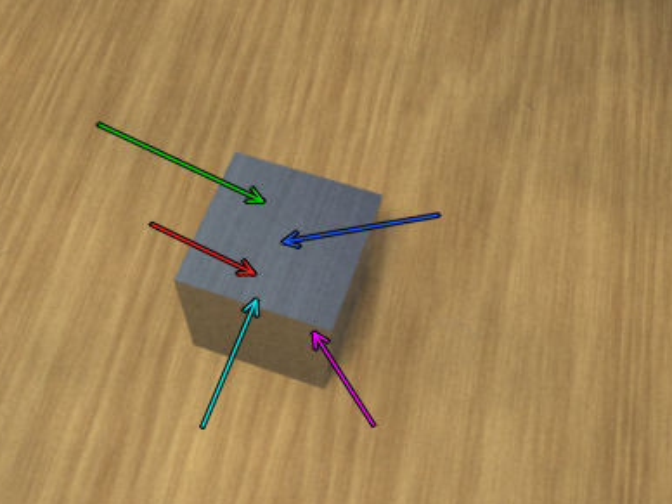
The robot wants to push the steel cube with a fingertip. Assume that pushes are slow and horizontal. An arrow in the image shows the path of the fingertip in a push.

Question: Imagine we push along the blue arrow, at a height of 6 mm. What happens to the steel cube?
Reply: It slides, and turns counterclockwise by about 10° (seen from above).
